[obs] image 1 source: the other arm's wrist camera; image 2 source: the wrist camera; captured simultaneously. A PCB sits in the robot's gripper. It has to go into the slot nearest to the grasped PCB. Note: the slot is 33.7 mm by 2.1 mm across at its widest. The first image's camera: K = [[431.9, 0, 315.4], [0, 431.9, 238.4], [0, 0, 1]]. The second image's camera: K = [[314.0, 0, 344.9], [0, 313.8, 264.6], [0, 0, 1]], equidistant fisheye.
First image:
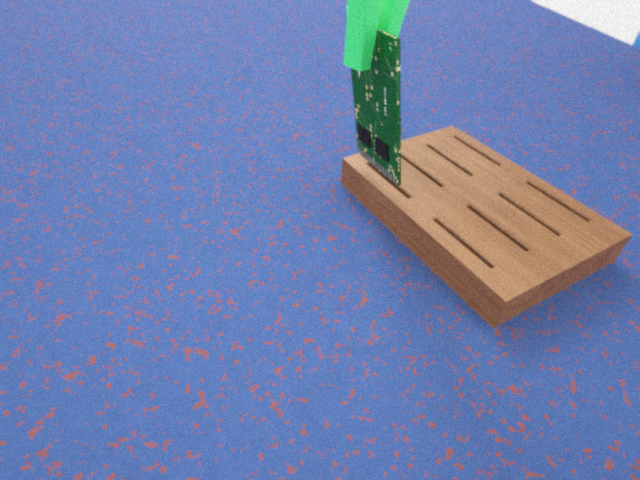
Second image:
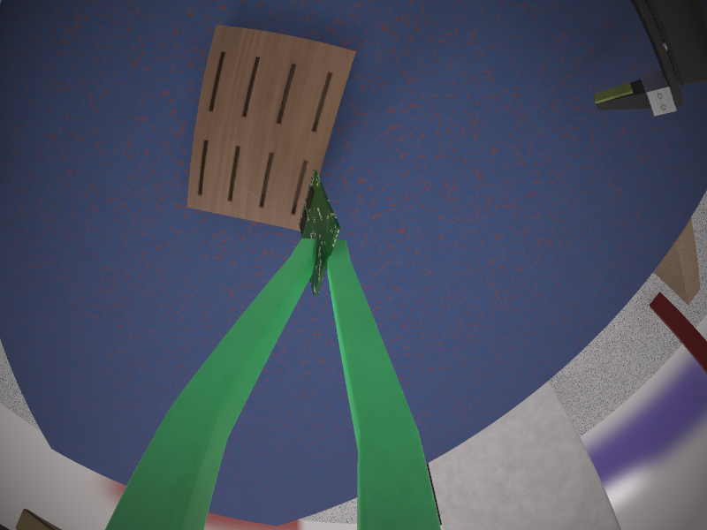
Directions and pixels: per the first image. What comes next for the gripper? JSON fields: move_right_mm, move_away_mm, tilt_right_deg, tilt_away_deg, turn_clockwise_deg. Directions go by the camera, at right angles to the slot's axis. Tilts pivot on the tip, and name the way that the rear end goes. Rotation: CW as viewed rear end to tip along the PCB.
{"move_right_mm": 5.2, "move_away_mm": 2.1, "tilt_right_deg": 8, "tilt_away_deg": 5, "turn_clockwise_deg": -1}
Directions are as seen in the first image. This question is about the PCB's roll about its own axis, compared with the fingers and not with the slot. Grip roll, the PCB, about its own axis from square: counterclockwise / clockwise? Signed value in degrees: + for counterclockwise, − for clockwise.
-17
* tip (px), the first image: [378, 168]
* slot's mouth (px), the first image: [388, 178]
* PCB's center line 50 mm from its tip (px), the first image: [373, 65]
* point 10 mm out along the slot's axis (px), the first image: [390, 161]
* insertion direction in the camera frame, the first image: [-0.02, 0.74, 0.67]
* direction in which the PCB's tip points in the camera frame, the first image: [0.14, 0.70, 0.70]
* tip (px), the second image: [306, 197]
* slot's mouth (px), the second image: [299, 188]
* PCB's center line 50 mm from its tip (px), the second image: [320, 244]
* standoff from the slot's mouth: 6.6 mm
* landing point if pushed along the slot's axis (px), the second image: [307, 193]
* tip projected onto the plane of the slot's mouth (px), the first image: [376, 179]
